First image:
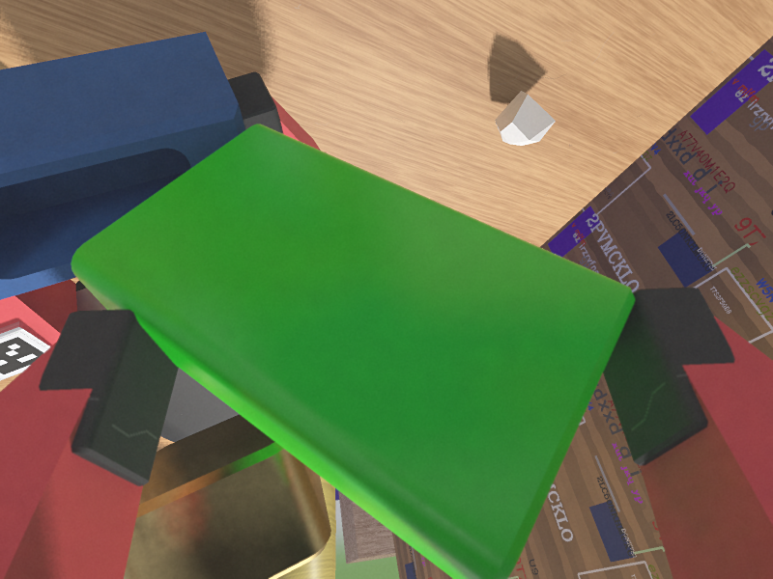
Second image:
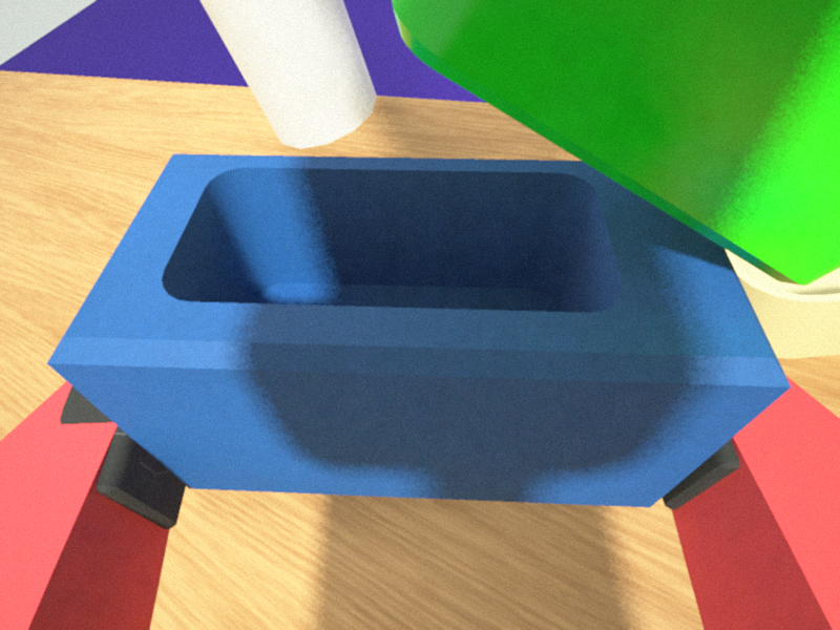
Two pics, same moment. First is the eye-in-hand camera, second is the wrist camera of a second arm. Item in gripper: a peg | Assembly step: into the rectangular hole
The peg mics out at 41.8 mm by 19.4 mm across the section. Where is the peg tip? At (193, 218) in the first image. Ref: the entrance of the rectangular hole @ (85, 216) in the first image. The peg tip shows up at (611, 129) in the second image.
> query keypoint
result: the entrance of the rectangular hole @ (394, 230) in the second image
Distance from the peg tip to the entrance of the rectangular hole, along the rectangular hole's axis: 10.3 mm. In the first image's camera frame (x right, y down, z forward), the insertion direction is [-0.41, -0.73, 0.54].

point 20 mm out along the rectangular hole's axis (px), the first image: (91, 294)
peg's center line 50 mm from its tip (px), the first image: (427, 354)
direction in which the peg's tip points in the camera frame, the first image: [-0.82, -0.45, 0.35]
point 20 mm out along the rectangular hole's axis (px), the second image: (379, 5)
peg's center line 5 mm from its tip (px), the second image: (663, 78)
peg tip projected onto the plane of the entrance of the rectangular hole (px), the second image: (580, 224)
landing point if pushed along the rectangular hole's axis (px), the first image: (183, 183)
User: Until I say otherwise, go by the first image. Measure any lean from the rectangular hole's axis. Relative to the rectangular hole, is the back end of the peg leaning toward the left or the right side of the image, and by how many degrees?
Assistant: Toward the right side, 30 degrees
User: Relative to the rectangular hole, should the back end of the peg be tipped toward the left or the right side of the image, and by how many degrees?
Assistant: Toward the left side, 30 degrees
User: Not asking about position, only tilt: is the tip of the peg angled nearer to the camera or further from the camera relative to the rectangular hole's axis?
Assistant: further
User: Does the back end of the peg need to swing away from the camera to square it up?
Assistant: Yes
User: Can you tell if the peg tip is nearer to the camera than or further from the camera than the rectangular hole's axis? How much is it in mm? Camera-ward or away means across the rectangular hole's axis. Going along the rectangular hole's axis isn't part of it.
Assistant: nearer, 6.4 mm
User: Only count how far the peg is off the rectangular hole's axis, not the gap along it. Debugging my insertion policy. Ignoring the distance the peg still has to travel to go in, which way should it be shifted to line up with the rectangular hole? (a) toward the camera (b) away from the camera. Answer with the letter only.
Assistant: b
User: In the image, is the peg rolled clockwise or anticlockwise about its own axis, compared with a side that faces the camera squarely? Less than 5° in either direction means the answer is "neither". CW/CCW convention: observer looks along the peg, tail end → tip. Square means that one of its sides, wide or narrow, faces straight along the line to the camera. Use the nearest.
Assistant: clockwise
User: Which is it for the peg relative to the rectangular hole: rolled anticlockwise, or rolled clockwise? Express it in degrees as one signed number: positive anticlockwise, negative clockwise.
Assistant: 1
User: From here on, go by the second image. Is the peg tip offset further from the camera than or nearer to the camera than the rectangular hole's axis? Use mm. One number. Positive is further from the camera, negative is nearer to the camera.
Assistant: 3.7
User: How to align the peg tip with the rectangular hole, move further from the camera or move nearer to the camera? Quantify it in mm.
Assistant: nearer, 3.7 mm
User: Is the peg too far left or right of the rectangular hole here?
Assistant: right
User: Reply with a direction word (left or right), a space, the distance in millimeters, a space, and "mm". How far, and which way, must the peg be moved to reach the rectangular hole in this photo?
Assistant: left 18.1 mm
